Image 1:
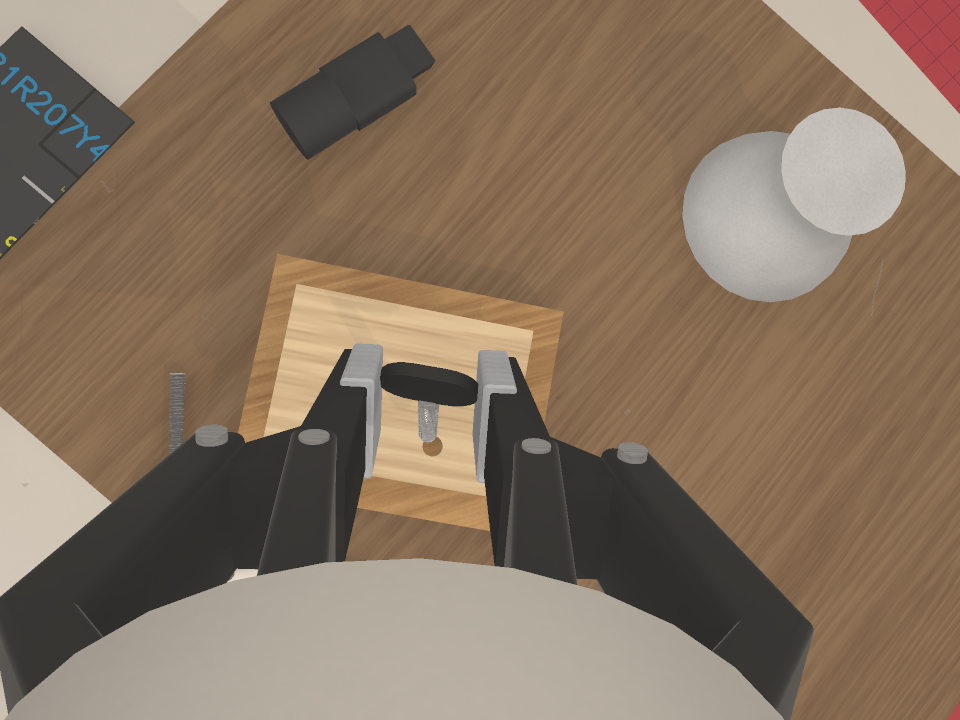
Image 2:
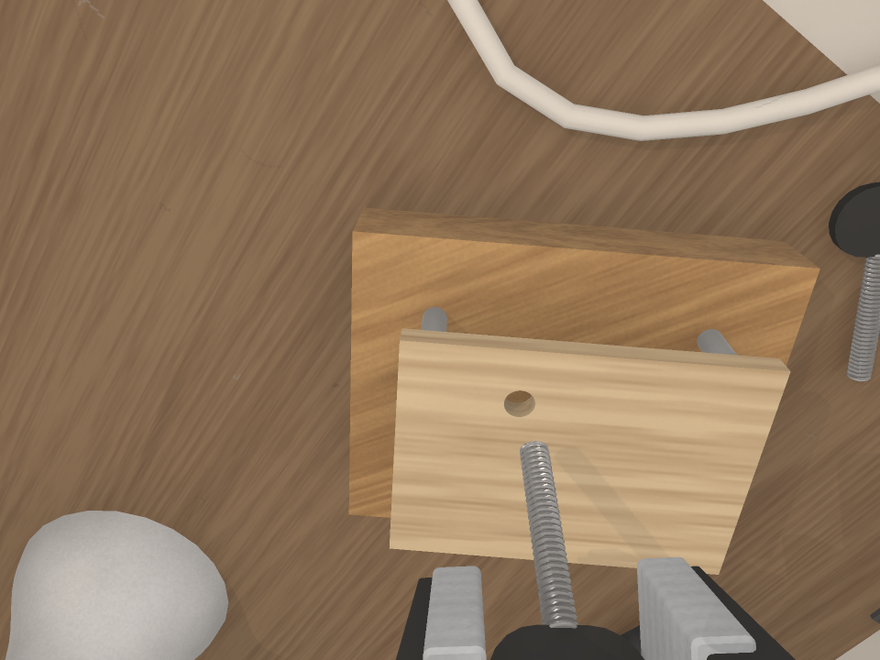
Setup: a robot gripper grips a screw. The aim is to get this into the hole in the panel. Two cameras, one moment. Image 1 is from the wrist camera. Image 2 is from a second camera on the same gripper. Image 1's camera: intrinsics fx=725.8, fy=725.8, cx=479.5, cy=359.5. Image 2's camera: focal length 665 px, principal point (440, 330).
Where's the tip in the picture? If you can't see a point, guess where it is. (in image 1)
(427, 433)

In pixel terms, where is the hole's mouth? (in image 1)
(432, 446)

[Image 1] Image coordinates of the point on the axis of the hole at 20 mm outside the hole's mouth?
(435, 448)

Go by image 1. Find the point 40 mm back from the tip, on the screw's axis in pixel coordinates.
(429, 380)

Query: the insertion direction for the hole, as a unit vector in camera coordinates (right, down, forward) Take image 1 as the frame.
[-0.10, 0.09, 0.99]

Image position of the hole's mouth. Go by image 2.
(519, 403)

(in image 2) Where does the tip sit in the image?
(533, 449)

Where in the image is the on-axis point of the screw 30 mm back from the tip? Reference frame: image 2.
(560, 628)

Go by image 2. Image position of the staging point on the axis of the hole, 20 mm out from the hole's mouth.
(529, 476)

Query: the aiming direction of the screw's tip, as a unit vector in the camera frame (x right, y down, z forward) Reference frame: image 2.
[-0.02, -0.68, 0.73]

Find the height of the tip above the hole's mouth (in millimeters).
8.8 mm

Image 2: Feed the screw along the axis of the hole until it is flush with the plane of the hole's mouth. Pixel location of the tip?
(529, 419)

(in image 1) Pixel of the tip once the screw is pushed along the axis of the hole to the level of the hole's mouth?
(426, 433)

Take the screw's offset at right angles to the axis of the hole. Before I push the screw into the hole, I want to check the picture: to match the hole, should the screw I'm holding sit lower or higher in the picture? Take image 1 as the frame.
lower

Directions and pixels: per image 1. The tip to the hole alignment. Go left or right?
Right

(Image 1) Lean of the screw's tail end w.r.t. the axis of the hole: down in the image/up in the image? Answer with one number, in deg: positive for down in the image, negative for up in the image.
-17

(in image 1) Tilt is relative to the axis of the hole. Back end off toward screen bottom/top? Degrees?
Toward screen top, 17°

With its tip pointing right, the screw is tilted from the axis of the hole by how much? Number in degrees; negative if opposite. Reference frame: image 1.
1

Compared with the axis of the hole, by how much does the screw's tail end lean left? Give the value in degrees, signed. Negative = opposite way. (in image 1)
1
